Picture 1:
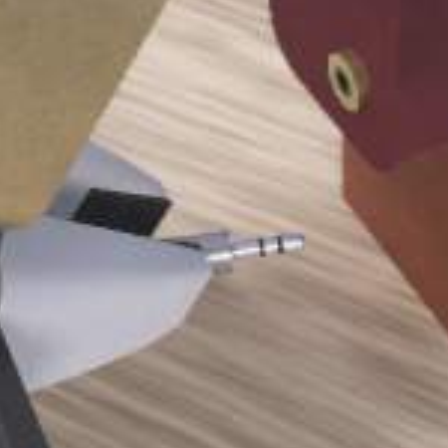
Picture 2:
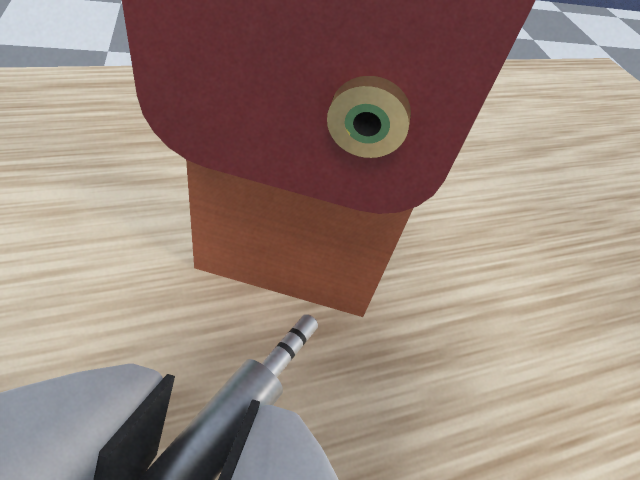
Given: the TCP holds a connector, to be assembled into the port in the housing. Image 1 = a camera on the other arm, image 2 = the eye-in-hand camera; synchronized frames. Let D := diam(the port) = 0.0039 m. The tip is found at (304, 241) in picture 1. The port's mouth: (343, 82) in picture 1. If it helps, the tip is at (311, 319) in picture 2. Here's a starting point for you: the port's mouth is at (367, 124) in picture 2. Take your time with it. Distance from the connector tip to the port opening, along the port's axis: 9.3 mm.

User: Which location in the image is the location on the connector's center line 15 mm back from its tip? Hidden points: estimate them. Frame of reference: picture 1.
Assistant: (225, 251)
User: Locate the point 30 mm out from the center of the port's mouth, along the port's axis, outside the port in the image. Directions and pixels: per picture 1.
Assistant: (185, 144)
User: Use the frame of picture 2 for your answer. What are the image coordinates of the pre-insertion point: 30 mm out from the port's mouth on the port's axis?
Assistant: (317, 304)
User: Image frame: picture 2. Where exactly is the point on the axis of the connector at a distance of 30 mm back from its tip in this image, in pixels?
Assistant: (192, 461)
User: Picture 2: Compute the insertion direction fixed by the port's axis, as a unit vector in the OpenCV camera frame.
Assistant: [0.23, -0.71, 0.66]
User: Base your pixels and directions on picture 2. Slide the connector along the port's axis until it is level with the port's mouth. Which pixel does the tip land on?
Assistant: (322, 280)
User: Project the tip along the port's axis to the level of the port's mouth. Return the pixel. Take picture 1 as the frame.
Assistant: (345, 221)
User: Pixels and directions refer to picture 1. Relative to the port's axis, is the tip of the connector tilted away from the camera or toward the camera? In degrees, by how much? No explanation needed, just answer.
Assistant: toward, 14°
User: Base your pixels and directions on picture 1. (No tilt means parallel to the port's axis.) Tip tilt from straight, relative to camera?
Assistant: 14° toward the camera.
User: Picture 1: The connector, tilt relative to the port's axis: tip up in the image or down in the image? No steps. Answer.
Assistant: down
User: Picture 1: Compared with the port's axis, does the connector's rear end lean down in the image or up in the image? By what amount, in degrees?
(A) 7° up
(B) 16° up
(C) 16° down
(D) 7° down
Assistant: B
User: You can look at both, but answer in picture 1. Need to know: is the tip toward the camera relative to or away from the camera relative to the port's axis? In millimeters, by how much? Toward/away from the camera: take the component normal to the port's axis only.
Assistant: away, 27.8 mm
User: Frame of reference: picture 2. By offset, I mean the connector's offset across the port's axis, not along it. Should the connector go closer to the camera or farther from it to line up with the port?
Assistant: Closer
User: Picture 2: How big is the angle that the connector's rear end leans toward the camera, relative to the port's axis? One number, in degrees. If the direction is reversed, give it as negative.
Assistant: 1
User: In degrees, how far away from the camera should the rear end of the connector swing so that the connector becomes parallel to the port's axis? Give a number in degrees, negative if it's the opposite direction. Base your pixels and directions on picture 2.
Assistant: 1
